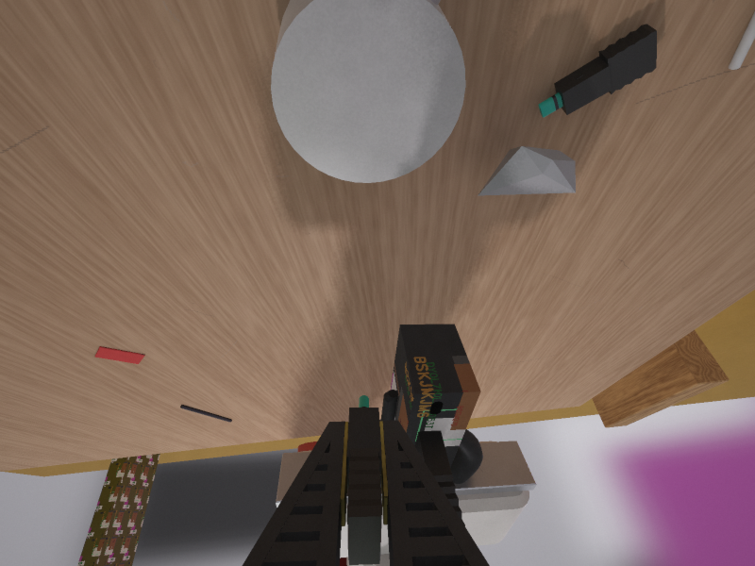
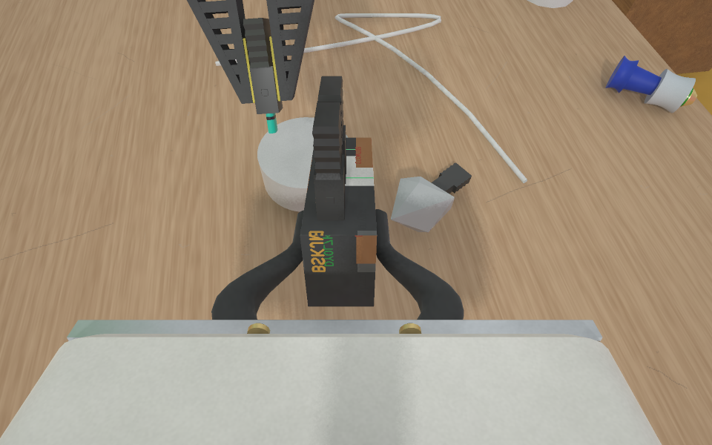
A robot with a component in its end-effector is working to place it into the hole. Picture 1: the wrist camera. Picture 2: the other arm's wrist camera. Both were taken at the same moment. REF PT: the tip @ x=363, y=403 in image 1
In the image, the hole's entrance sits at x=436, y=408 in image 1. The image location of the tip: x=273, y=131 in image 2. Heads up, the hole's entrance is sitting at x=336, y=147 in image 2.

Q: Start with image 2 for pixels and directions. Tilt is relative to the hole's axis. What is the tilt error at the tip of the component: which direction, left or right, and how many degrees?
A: Right, 2°

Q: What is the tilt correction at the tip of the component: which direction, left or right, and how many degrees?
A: Left, 2°

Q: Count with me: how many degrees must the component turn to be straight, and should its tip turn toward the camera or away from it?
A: 15 degrees, away from the camera.

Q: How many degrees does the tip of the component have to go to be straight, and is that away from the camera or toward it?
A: 15°, away from the camera

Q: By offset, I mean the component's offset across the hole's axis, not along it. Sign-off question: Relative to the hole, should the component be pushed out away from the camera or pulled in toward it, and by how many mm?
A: In toward the camera, 10.8 mm

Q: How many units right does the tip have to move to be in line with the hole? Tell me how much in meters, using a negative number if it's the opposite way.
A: 0.0224

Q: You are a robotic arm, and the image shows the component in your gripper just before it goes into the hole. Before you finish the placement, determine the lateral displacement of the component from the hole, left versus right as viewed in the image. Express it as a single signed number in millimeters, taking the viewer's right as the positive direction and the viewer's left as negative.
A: -22.4 mm

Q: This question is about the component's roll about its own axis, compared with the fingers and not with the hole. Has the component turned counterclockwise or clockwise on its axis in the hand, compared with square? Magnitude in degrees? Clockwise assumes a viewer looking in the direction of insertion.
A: 0°
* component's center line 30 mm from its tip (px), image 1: x=364, y=501
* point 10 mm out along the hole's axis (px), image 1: x=443, y=438
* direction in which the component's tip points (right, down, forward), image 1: [-0.04, -0.36, 0.93]
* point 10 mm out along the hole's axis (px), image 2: x=335, y=122
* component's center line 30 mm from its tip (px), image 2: x=260, y=44
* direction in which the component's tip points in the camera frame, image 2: [0.06, 0.91, 0.41]
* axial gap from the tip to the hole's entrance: 0.0025 m
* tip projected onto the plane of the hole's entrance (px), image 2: x=274, y=137
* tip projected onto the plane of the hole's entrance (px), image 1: x=363, y=396
